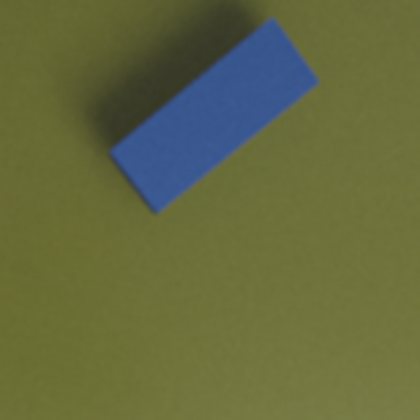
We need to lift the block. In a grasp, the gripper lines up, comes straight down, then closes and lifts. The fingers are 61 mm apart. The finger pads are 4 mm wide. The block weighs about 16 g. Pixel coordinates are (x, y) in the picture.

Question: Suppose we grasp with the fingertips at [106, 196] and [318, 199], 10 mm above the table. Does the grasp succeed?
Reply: No.
